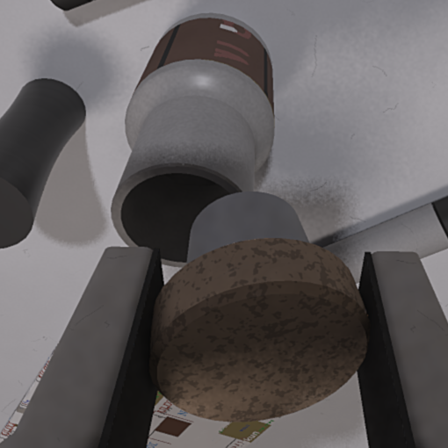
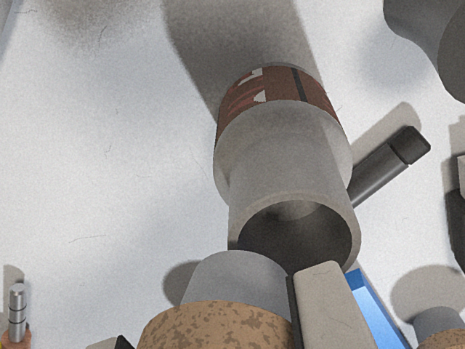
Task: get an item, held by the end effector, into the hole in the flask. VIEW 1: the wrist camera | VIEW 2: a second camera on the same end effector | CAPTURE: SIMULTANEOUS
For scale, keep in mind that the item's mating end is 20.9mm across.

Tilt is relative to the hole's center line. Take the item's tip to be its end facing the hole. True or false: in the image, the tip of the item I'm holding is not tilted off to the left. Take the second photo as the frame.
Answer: True
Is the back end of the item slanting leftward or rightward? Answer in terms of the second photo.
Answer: It slants leftward.
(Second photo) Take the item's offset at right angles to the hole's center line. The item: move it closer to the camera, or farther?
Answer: Closer
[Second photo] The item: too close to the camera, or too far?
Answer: Too far
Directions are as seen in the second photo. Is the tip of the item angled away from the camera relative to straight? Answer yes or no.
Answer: no
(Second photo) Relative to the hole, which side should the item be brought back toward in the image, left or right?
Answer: Right
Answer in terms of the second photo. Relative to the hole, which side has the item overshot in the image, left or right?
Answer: Left
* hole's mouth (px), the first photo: (182, 220)
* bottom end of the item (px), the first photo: (245, 234)
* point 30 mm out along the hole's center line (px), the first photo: (146, 392)
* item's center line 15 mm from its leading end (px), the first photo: (257, 309)
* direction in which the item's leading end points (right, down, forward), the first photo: [-0.16, -0.51, 0.85]
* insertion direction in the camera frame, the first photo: [-0.02, -0.52, 0.86]
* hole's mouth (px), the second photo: (294, 247)
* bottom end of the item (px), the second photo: (241, 286)
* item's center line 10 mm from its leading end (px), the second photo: (234, 332)
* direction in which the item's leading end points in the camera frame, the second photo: [0.13, -0.57, 0.81]
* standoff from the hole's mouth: 4 mm
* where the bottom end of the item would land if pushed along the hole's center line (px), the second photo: (241, 270)
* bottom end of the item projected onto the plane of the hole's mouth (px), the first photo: (246, 216)
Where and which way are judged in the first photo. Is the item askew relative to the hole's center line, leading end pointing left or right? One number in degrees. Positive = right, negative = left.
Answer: -8
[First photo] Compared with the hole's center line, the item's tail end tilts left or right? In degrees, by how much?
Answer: 8 degrees right
